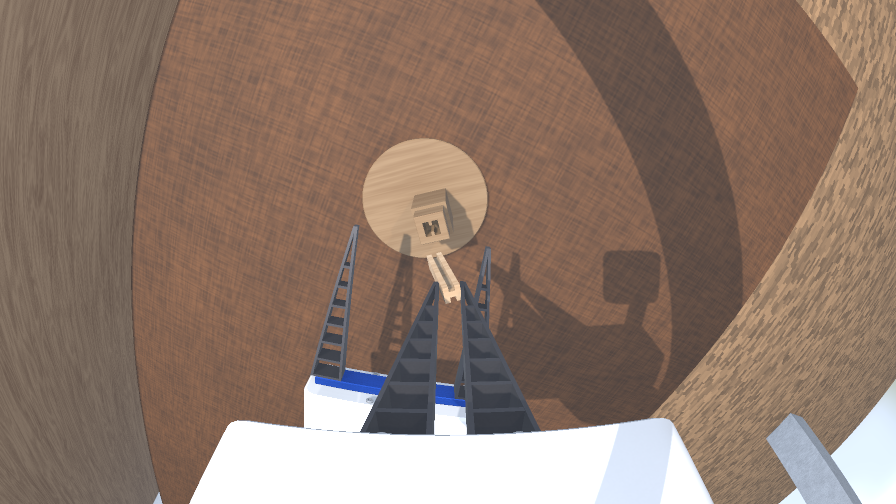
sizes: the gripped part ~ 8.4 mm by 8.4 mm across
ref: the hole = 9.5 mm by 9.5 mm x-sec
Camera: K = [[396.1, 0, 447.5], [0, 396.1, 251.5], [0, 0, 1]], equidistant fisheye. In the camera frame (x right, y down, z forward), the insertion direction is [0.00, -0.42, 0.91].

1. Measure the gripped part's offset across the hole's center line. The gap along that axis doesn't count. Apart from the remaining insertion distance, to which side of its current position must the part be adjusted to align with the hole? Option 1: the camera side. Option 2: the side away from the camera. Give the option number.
1
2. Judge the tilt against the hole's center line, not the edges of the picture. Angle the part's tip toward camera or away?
toward
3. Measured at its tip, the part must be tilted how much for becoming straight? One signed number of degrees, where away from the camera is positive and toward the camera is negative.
-5°
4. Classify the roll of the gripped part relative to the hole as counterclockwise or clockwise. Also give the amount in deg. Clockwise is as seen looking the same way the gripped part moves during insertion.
Clockwise, 3 degrees
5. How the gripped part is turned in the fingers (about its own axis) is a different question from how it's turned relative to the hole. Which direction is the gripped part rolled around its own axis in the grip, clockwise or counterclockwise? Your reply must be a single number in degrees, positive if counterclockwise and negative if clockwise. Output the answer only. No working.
10
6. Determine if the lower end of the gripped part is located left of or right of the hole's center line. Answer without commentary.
Right
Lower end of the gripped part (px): [435, 260]
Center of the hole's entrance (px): [431, 228]
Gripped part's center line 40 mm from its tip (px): [451, 292]
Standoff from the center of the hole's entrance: 23.8 mm
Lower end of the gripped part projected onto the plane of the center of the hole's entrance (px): [436, 243]
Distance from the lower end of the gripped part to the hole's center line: 10.3 mm
